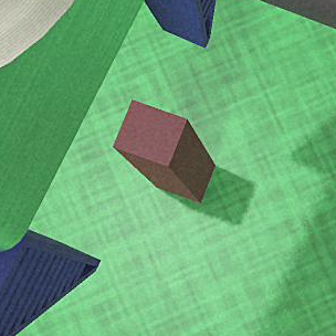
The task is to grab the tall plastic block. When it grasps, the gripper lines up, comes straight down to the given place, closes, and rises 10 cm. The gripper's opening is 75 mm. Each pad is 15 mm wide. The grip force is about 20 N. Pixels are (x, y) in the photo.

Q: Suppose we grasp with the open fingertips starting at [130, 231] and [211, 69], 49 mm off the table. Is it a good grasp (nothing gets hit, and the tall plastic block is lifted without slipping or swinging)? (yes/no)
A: yes
